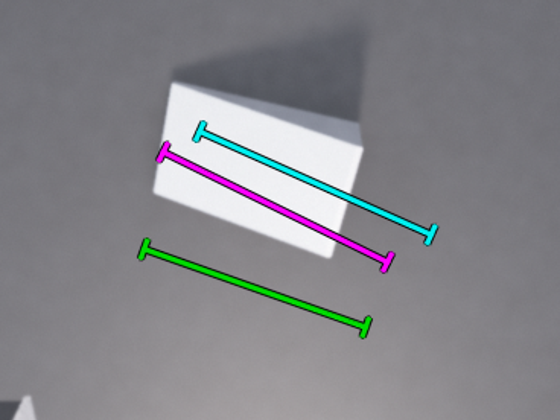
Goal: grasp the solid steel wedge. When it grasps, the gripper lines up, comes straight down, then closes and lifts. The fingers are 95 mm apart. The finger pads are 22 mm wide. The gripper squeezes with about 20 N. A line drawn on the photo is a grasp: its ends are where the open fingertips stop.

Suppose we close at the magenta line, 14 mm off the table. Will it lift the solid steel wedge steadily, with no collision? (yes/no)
no
